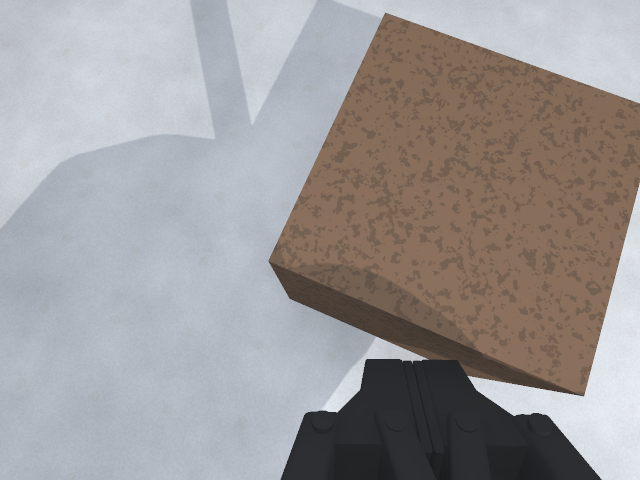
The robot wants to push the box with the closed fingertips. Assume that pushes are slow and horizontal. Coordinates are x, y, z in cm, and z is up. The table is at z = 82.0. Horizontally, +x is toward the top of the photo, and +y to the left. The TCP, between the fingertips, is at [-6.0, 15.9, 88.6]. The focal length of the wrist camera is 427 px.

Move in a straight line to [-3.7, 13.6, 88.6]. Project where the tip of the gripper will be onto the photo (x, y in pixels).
[487, 291]

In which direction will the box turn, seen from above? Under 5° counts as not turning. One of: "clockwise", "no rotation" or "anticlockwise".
anticlockwise

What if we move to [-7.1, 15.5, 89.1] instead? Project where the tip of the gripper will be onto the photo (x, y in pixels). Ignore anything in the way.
[433, 428]

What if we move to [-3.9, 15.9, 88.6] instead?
[404, 298]

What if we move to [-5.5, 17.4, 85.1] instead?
[342, 358]

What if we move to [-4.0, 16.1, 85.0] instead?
[379, 312]

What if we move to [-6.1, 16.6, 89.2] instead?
[383, 387]

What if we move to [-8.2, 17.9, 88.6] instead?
[332, 475]

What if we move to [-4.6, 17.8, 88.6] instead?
[334, 323]
